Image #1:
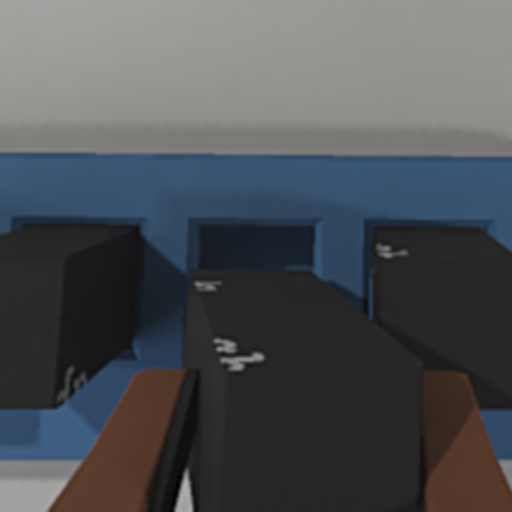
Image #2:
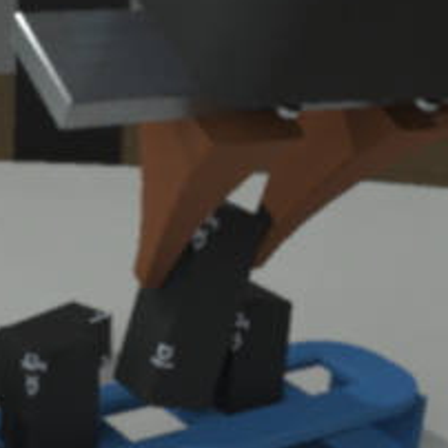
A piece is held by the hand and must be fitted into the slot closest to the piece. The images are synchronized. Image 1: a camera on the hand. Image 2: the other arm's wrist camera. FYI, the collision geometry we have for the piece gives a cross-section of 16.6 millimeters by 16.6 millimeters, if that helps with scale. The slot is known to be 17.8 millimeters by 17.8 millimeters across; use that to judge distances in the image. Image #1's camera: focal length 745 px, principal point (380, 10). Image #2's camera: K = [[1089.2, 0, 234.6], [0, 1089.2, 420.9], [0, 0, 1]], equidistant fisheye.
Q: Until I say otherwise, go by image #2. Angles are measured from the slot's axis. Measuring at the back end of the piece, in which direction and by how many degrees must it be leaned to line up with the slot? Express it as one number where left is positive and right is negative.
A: +13.5°
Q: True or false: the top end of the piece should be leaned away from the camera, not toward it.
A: False
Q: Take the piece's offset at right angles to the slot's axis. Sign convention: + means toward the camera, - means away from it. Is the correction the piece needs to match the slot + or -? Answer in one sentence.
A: The correction is -.
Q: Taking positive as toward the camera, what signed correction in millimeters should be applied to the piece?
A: -4 mm
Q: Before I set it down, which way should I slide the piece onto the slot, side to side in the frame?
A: Left
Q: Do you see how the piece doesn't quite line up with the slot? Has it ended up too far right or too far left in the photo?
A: It's ended up too far right.
